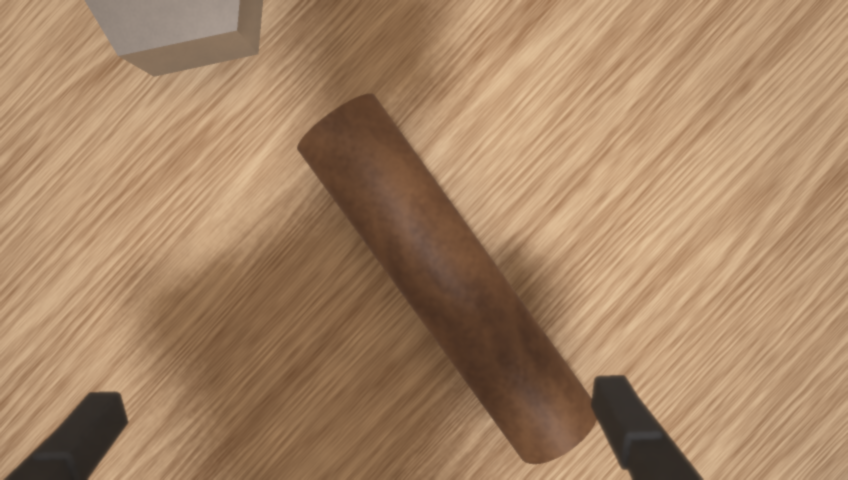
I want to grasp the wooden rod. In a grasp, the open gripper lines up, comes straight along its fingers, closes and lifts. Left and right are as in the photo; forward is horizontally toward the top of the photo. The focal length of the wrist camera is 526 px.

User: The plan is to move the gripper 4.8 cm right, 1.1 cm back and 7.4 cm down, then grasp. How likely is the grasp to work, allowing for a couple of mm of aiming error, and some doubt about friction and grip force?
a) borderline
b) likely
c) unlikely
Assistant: c
